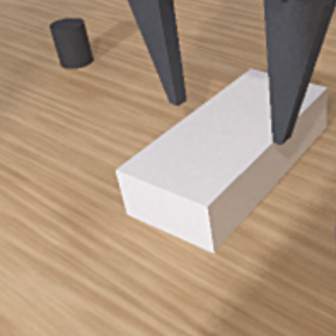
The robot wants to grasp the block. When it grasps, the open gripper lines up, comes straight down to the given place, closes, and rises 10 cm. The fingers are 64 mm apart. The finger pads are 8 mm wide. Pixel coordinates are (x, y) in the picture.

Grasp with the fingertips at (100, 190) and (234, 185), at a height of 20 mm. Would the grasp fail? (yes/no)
yes
